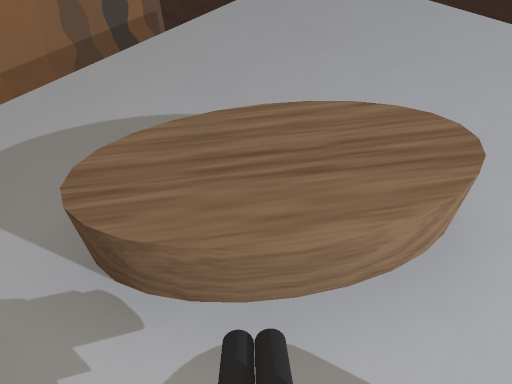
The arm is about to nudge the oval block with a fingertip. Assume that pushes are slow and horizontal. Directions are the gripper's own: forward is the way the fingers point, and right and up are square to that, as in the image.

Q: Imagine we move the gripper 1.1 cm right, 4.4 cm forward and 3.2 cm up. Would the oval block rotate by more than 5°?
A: No

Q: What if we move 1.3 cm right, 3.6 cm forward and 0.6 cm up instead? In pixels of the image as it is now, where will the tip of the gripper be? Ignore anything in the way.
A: [286, 276]
